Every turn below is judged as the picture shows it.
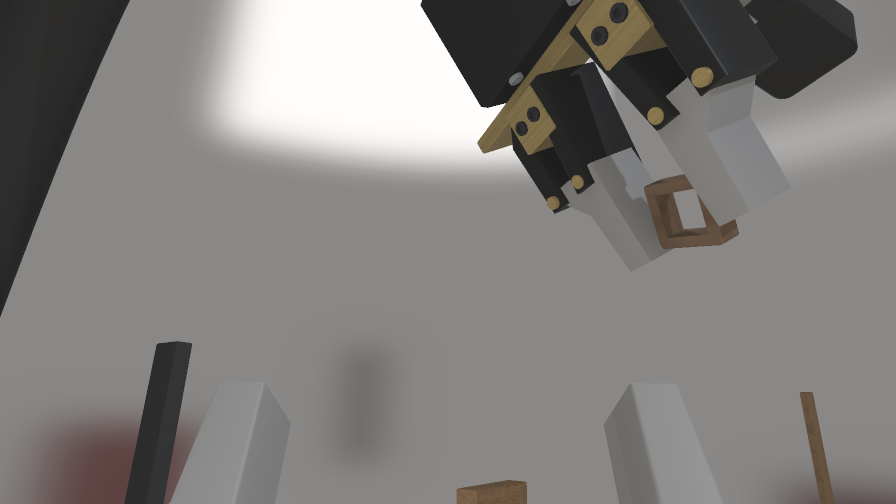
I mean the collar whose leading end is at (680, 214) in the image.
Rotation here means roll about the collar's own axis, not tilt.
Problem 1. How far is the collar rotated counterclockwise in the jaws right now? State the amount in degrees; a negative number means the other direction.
-19.7
